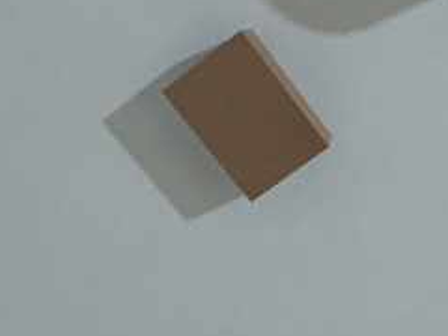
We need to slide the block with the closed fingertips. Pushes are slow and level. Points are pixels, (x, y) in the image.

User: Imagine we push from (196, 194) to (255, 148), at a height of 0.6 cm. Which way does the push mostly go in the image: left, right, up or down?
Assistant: right

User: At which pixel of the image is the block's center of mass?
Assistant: (251, 115)

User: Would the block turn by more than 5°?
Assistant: Yes.
